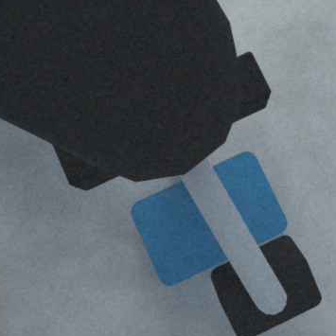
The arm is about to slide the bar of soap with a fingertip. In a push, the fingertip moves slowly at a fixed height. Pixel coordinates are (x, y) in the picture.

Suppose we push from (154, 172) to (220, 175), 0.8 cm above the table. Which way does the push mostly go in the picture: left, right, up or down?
right

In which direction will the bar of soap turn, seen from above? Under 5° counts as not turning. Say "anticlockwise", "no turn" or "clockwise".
clockwise
